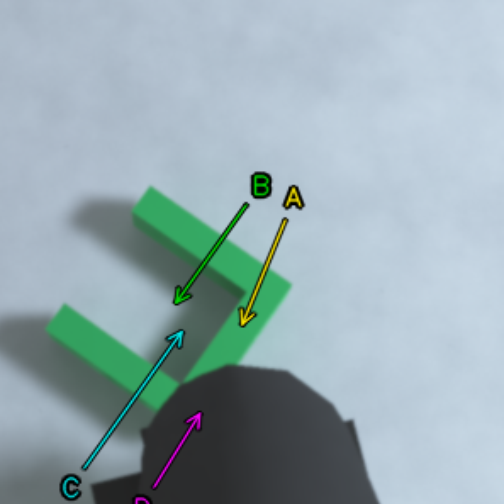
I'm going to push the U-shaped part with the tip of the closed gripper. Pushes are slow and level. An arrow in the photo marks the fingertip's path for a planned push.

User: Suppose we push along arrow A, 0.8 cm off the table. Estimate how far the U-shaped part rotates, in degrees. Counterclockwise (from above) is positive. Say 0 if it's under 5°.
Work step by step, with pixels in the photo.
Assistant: The push goes from (285, 219) to (242, 324).
In the photo, it goes mostly down.
The center of mass is at (183, 321).
The push's line passes right of the center of mass.
Pushing down, right of the center of mass, turns it clockwise.
Answer: -17
